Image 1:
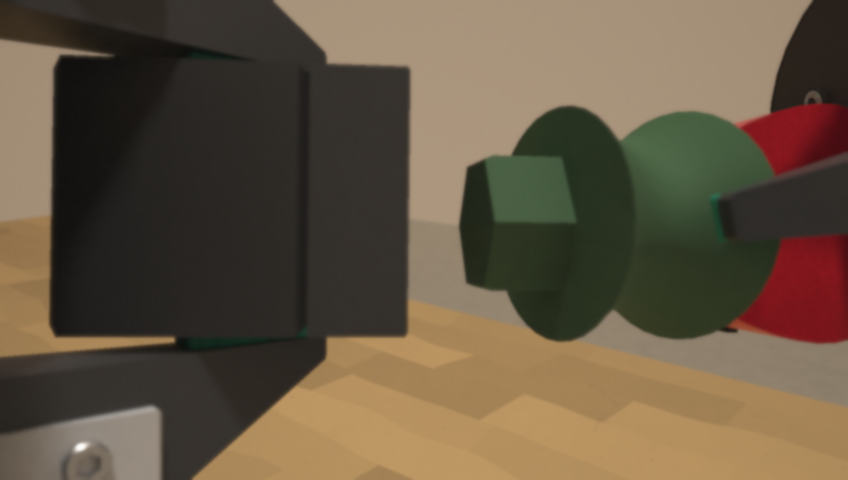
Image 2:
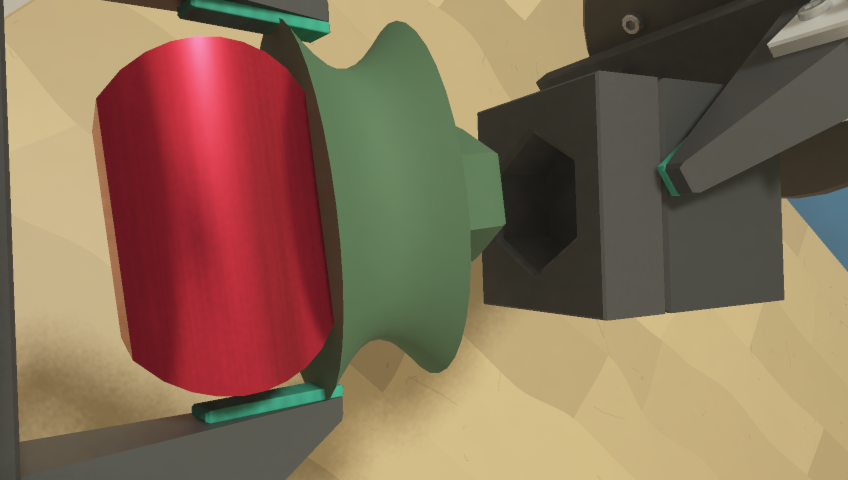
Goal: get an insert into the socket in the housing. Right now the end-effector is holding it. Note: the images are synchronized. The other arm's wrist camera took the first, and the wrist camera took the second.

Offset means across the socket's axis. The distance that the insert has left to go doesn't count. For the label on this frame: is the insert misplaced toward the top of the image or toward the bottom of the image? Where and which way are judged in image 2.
Top

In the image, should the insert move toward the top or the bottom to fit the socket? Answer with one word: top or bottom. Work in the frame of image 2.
bottom

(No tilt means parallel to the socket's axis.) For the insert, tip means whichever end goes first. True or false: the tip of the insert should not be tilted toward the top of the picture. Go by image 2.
True

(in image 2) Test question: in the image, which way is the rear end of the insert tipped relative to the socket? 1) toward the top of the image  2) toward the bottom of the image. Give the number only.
2

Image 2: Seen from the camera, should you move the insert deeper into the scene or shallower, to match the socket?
Shallower

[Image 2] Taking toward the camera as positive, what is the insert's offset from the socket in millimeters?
-2 mm
